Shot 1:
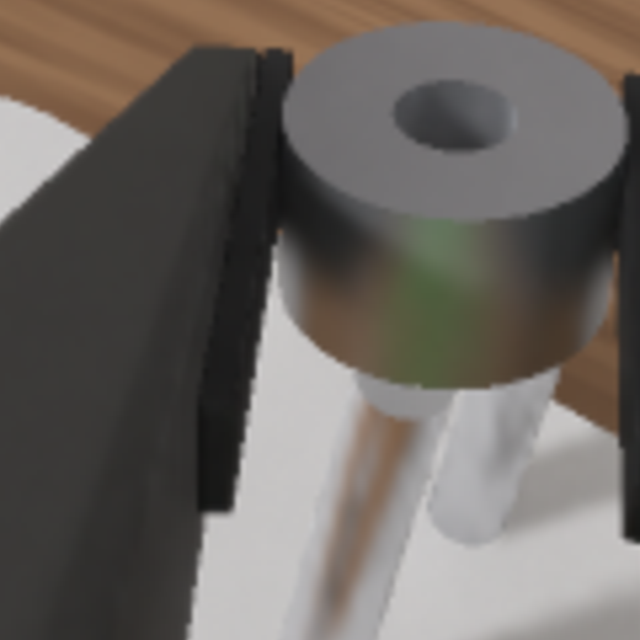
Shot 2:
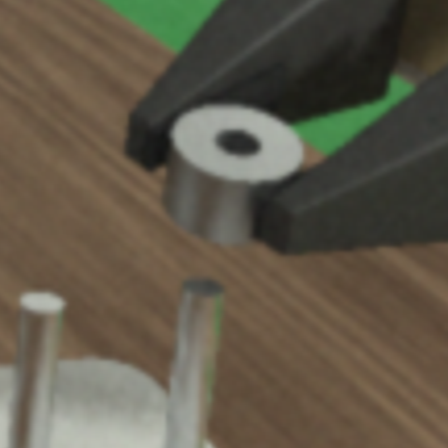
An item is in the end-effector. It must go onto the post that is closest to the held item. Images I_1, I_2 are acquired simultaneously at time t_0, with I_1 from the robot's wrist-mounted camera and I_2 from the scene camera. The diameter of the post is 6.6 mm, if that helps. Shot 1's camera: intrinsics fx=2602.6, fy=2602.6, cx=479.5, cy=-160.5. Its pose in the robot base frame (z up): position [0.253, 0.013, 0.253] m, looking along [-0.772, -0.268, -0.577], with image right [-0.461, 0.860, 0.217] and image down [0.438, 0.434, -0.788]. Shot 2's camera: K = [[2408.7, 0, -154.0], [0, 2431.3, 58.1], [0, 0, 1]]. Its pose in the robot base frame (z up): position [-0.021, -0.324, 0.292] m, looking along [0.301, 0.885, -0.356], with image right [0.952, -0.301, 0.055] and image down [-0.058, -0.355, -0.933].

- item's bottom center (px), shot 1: [443, 283]
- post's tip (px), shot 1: [405, 379]
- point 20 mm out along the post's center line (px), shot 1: [473, 154]
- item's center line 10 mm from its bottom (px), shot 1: [453, 146]
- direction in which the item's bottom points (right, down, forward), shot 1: [-0.06, 0.88, 0.48]
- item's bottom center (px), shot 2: [225, 208]
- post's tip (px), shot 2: [203, 286]
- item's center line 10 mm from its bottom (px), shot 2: [235, 154]
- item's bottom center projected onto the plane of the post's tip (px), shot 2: [216, 281]
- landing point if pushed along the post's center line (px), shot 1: [402, 420]
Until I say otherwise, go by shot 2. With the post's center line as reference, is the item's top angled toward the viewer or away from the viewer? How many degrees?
11° toward
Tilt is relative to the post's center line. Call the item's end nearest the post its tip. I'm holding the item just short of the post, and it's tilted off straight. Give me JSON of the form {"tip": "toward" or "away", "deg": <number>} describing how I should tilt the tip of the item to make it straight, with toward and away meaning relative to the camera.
{"tip": "toward", "deg": 11}
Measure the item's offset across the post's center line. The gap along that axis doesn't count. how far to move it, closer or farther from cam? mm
closer, 2.8 mm
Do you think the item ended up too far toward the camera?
No
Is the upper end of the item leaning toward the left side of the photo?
No
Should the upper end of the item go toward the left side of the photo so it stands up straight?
Yes
